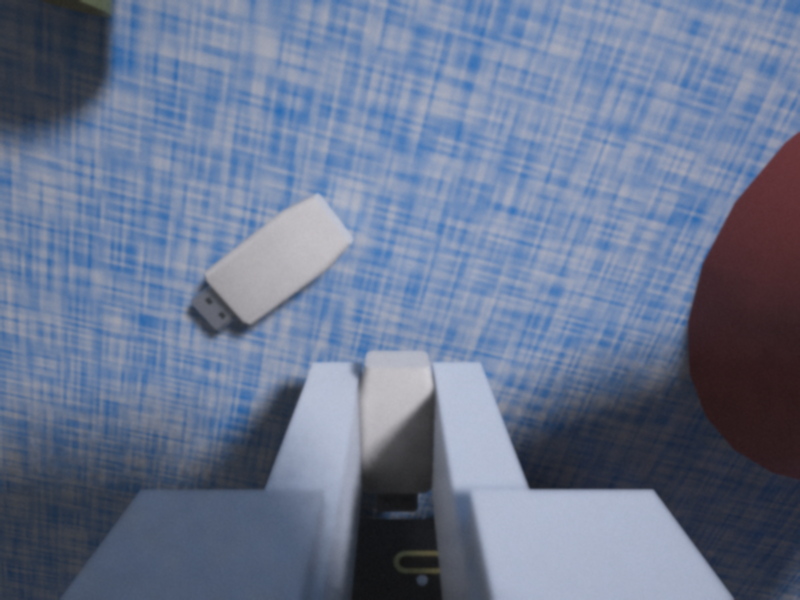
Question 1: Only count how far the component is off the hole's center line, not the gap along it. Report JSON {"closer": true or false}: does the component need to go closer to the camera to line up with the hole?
{"closer": true}
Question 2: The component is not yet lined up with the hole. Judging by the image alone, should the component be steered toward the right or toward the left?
Toward the right
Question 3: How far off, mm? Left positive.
4.9 mm
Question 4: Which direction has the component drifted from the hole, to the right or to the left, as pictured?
It has drifted to the left.
